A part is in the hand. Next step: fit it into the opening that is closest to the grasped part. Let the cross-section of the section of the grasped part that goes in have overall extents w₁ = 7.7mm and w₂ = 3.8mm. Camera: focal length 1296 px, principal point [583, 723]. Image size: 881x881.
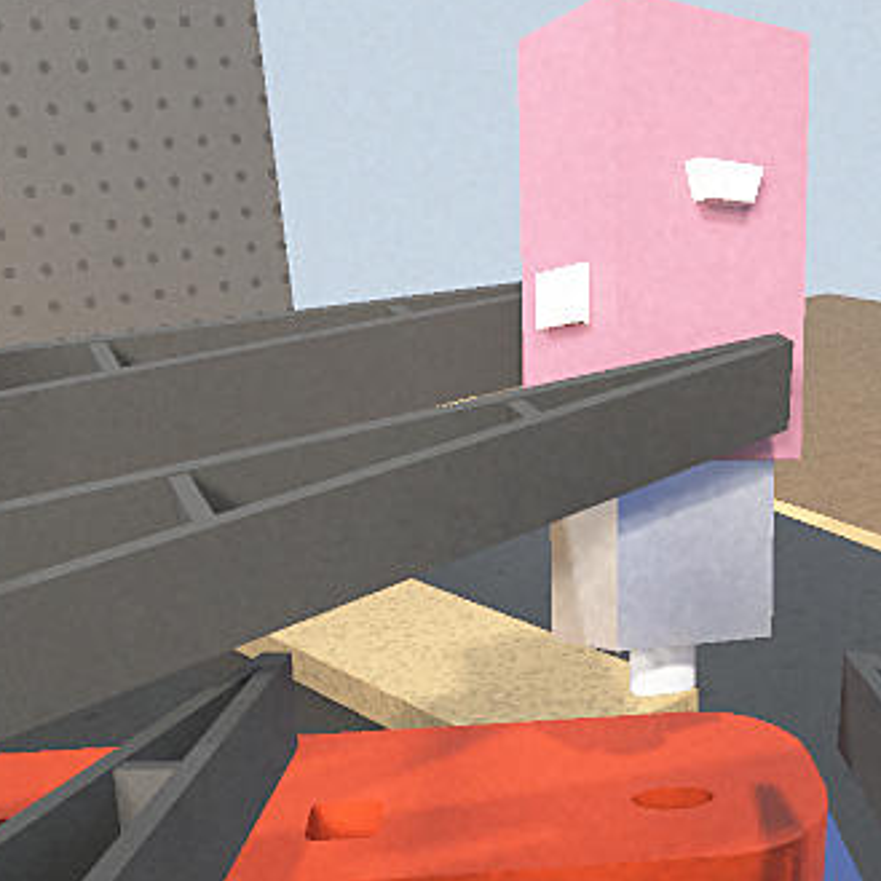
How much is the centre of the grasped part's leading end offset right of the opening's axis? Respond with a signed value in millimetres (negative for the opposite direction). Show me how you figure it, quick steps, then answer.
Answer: Tip at [662, 690], opening at [673, 798]
Gap along the axis ≈ 12.0 mm
Pushed straight in, it lands at [662, 793]
Its miss has a component of 10.5 px left
Scale that way ≈ 9.61 px/mm
Offset = 10.5 / 9.61 = 1.1 mm
Answer: -1.1
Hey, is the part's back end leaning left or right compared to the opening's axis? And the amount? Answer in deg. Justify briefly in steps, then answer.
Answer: Tip at [662, 690]
50 mm back along its center line: [663, 161]
If it were straight, that would be at [660, 146]
The difference has a component of 1.5 px right
At about 11.38 px/mm, that's 1.5 / 11.38 = 0.1 mm
Its back end leans asin(0.1 / 50) = 0° that way
Answer: 0 degrees
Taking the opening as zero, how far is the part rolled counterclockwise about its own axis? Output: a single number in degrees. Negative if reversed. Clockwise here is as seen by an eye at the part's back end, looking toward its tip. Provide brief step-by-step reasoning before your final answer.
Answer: Across its tip, its midline runs from [631, 694] to [691, 686]
Matched to the opening, that would run from [624, 691] to [699, 689]
So it's rolled about 30° counterclockwise
Answer: 30
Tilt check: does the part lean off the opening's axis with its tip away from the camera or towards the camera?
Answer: towards
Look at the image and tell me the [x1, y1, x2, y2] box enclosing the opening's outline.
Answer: [632, 786, 713, 809]
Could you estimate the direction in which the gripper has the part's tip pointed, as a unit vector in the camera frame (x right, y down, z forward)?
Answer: [0.01, 0.98, 0.19]
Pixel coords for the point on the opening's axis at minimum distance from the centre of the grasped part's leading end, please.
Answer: [673, 694]
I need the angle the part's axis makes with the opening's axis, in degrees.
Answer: 16 degrees
